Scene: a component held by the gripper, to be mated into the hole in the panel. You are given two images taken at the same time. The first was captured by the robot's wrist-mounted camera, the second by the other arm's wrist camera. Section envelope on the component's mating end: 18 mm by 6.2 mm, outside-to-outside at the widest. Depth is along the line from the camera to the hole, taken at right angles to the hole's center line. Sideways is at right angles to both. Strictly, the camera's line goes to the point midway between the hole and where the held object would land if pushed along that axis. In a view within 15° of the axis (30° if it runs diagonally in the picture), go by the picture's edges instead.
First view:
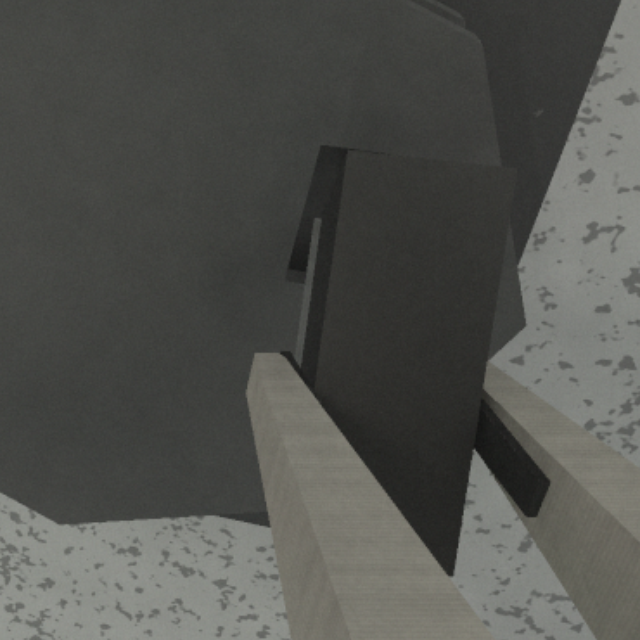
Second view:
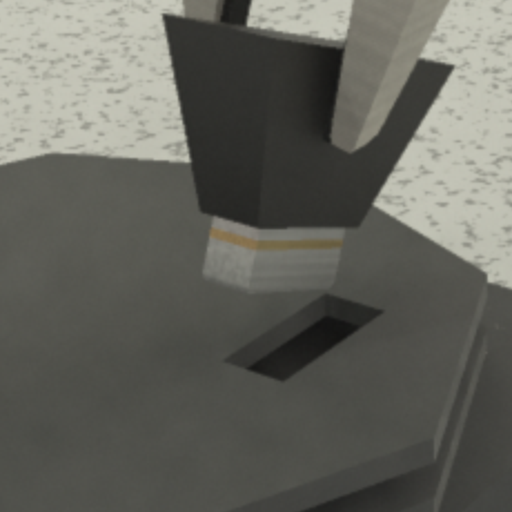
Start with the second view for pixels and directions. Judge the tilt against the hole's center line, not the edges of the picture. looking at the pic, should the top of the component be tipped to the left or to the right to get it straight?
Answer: left
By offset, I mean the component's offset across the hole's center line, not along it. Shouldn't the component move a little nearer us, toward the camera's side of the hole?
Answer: No
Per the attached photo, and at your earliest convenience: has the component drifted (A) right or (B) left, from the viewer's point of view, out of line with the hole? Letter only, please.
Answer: B
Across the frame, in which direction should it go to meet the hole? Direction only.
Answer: right
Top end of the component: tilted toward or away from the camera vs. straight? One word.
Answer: away
